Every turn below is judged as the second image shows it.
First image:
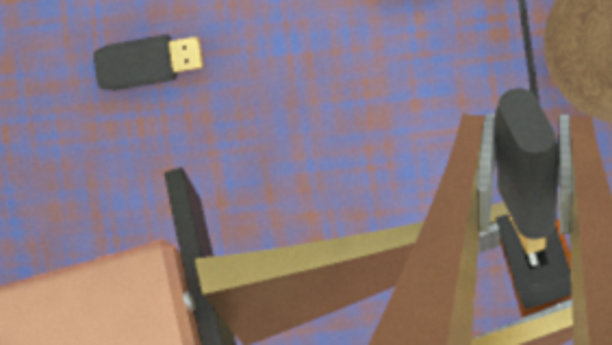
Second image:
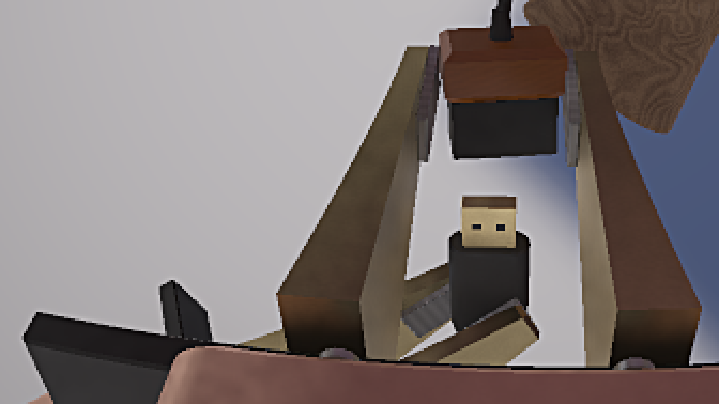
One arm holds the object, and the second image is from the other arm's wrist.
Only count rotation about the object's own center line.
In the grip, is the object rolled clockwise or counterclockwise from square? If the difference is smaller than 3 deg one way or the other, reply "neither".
clockwise
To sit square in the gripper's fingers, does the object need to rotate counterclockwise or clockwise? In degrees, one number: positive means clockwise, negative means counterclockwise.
-24.1
